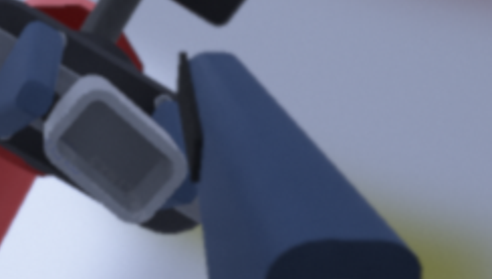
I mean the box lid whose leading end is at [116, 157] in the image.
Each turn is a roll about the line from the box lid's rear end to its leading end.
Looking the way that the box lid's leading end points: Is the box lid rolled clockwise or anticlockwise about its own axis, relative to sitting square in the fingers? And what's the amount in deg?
10° anticlockwise
